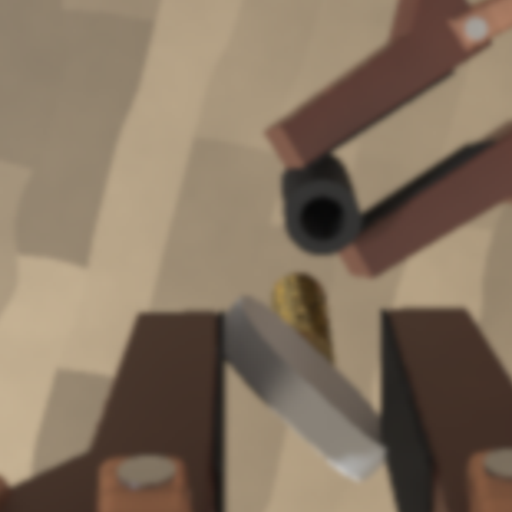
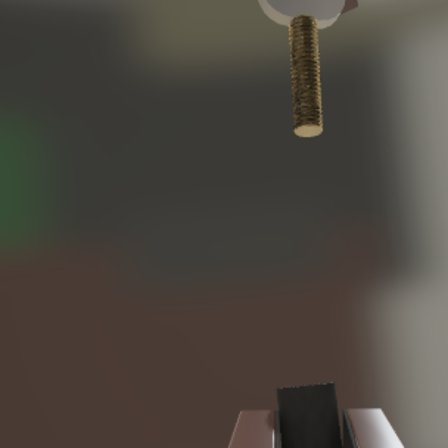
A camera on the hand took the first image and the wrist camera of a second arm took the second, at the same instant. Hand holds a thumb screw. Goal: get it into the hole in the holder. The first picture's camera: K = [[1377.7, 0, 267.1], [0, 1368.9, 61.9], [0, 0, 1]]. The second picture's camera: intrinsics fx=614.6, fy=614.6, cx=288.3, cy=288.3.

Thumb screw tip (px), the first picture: (298, 298)
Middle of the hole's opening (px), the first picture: (322, 218)
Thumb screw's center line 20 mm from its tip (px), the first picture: (300, 337)
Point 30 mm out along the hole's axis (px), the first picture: (331, 262)
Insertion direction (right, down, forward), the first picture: [-0.01, -0.13, 0.99]
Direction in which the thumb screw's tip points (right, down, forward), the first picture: [0.01, -0.08, 1.00]
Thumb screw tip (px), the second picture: (308, 131)
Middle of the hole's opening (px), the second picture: (305, 385)
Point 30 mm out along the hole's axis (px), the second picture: (293, 267)
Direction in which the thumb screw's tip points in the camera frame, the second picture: [0.04, 0.99, -0.13]
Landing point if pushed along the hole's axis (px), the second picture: (336, 382)
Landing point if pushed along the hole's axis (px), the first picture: (287, 191)
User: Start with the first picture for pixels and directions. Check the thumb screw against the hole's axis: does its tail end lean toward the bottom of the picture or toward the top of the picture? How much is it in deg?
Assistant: 3 degrees up
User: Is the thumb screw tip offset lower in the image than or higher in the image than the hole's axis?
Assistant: Higher
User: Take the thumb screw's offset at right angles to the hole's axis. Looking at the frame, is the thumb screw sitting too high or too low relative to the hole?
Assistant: Too high
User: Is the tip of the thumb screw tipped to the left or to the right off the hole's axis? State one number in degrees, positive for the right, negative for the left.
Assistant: 1
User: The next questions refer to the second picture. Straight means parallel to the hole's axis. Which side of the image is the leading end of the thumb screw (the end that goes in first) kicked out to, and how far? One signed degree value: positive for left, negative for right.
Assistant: 3°
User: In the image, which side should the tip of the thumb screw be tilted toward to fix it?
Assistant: Right
